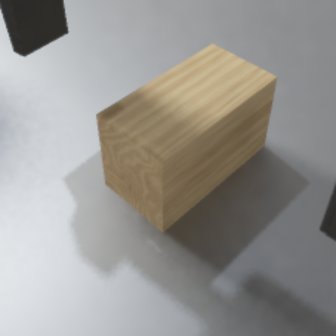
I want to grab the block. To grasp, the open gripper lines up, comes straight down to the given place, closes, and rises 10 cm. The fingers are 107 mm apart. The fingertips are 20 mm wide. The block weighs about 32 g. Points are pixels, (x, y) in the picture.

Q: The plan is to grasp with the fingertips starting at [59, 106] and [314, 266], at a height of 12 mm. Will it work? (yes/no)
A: yes
